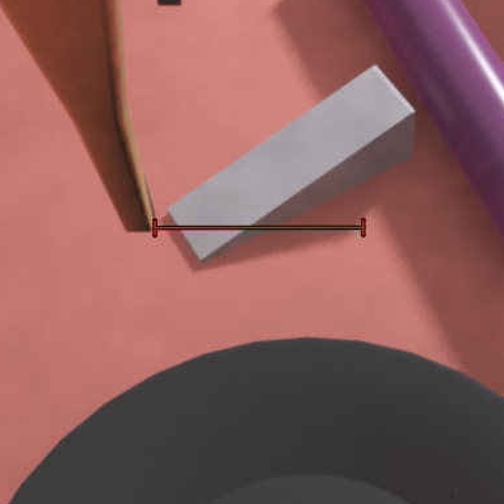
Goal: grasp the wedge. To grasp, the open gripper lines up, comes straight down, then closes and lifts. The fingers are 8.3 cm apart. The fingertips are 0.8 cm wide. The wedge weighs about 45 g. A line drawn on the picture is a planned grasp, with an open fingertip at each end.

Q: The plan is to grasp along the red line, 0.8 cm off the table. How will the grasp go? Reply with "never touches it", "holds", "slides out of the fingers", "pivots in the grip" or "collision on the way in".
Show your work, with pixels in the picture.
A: Open fingertips: [154, 227] and [363, 227]
Way in: clear.
The fingers overlap it by 0.3 cm from their tips.
They meet a corner or a slope.
That's too steep for friction to hold.
Answer: slides out of the fingers
